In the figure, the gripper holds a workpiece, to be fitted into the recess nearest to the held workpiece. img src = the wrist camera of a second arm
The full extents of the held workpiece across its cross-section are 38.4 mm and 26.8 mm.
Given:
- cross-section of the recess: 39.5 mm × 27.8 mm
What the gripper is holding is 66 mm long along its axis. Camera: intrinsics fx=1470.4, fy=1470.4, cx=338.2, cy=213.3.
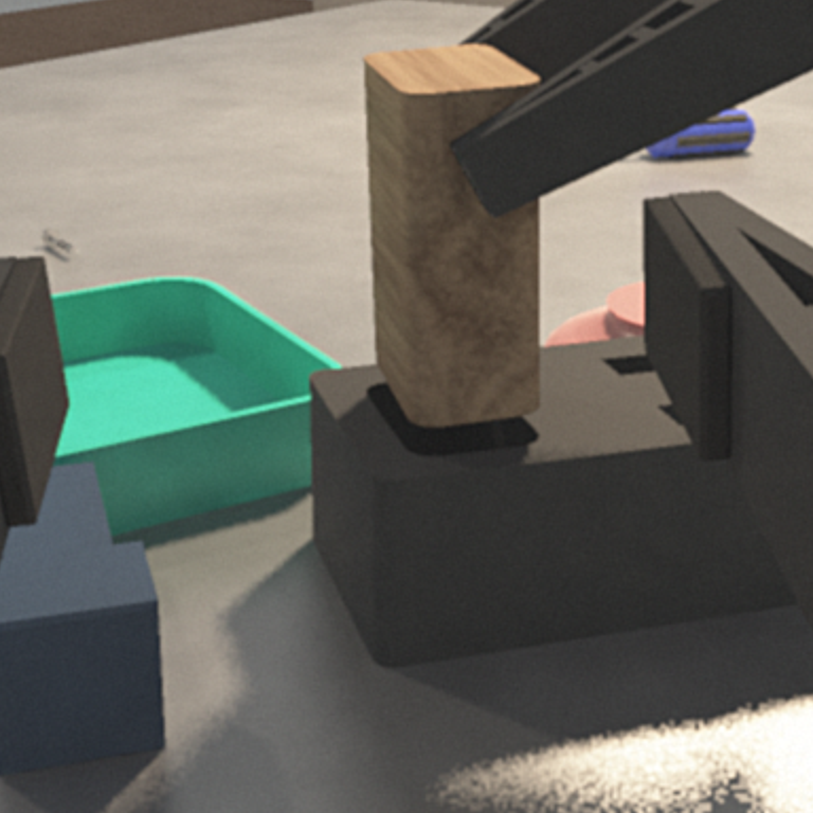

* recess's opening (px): [449, 412]
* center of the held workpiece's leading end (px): [454, 381]
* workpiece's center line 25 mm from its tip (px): [452, 267]
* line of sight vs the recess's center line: 66.8 degrees
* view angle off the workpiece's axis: 65.4 degrees
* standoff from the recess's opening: 7 mm
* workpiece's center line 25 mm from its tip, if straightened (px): [455, 265]
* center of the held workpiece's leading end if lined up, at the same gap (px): [449, 382]
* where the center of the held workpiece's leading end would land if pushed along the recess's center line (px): [454, 411]

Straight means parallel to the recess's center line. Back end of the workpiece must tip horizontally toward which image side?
Right

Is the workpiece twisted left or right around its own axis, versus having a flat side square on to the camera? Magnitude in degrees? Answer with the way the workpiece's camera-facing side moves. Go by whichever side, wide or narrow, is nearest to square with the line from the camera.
15.3 degrees right

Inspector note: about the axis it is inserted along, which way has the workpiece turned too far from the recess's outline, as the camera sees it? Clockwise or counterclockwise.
clockwise

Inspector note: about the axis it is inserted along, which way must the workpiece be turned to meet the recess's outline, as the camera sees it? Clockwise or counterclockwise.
counterclockwise

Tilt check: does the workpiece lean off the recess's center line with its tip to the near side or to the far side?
far side

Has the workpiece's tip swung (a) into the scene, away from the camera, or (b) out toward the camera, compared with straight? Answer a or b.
a
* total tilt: 3.1 degrees
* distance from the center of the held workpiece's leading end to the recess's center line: 1 mm
